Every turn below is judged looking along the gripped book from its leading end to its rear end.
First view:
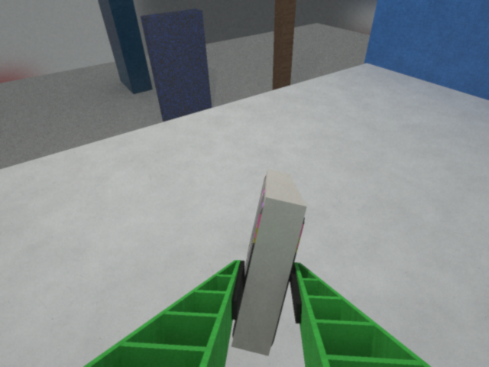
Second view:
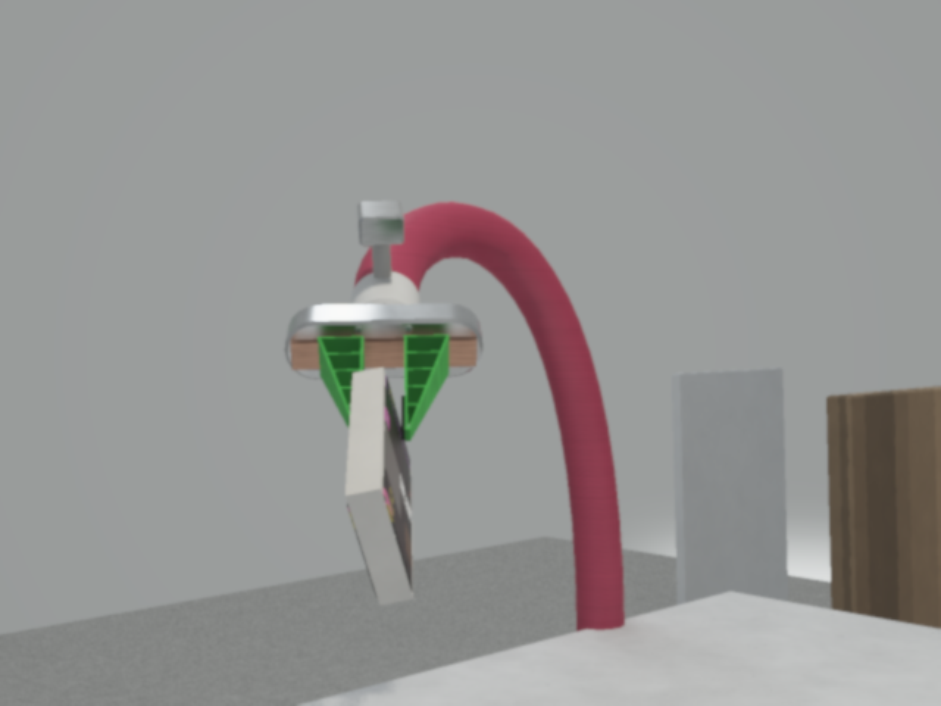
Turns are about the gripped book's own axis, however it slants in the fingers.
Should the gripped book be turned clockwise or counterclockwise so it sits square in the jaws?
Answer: clockwise
